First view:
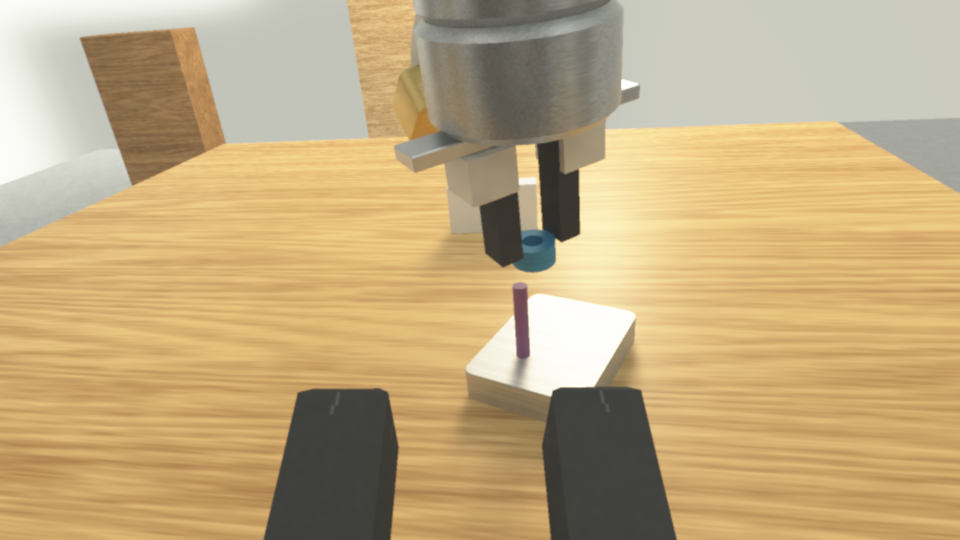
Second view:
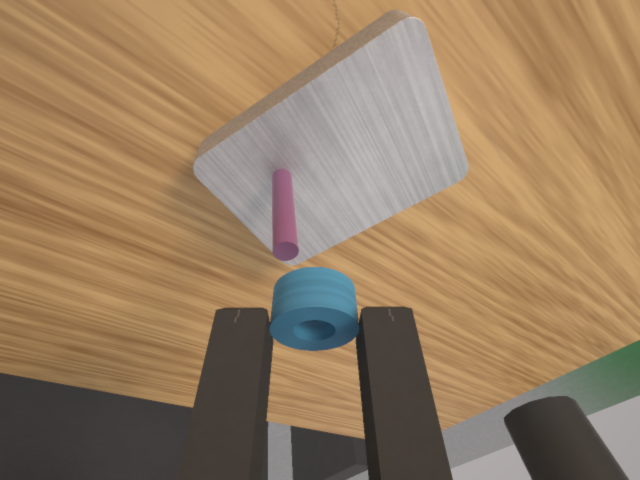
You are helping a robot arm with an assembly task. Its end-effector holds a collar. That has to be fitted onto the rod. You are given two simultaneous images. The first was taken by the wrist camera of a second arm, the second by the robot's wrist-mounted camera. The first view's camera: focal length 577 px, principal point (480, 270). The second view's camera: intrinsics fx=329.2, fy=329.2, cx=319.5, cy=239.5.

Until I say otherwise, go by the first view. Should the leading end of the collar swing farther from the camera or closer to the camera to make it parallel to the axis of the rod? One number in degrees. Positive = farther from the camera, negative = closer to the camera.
-8
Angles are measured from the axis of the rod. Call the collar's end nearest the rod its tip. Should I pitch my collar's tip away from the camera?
No.
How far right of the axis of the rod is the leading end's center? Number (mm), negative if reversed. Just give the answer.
6.8
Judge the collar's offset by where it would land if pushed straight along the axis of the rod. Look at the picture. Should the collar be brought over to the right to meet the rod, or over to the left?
left
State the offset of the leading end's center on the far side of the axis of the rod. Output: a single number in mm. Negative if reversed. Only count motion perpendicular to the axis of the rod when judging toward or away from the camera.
0.9
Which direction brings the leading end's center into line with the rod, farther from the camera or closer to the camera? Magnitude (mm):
Closer, 0.9 mm
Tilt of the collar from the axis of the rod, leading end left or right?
Right
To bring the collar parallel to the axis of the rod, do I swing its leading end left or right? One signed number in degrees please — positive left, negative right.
2
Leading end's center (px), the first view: (534, 260)
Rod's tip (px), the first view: (519, 285)
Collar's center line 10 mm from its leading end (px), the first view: (532, 241)
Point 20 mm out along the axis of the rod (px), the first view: (517, 244)
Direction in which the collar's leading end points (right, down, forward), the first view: [0.11, 0.83, 0.55]
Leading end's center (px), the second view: (314, 291)
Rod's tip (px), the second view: (285, 251)
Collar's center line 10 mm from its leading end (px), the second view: (314, 330)
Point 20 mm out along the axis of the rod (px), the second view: (288, 316)
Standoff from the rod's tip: 11.5 mm
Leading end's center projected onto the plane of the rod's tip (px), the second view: (310, 257)
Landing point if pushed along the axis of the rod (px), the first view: (535, 284)
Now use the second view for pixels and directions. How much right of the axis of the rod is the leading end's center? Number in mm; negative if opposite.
6.1
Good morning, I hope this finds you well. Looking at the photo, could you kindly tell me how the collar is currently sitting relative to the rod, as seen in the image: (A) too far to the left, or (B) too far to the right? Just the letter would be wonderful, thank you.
B
